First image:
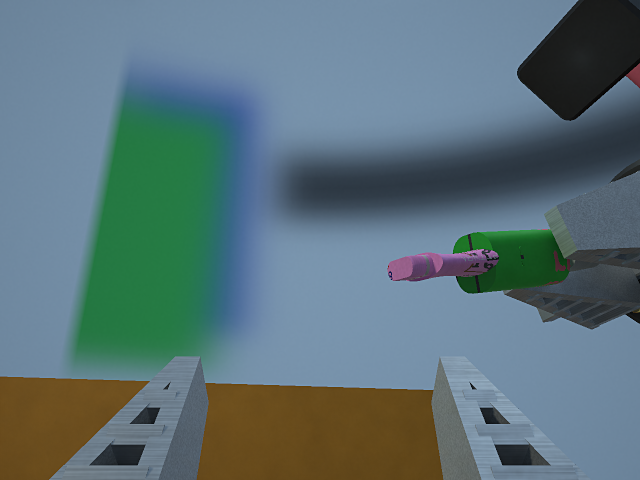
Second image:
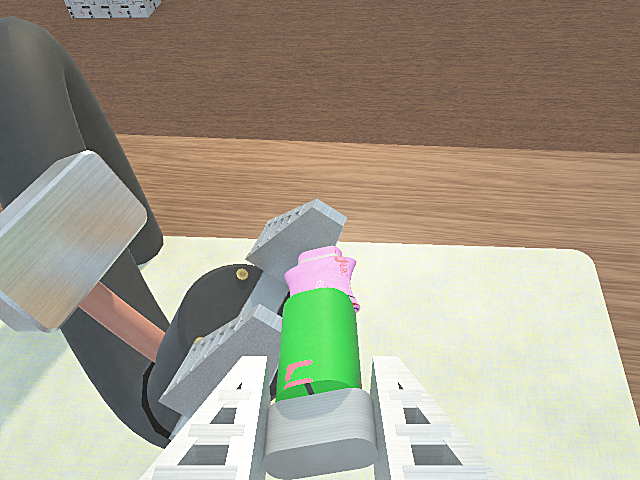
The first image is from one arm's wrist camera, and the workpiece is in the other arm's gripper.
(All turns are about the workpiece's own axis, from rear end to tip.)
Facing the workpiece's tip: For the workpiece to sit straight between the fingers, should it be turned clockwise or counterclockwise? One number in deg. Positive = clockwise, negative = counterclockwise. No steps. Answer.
-16
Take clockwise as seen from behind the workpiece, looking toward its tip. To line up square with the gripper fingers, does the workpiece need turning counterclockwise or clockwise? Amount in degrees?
Clockwise, 16°
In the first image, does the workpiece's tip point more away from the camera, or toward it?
Toward
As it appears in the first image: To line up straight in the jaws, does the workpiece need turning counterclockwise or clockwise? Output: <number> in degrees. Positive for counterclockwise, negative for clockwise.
+16
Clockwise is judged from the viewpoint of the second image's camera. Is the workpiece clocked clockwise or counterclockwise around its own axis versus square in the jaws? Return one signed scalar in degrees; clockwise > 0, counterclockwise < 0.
-16
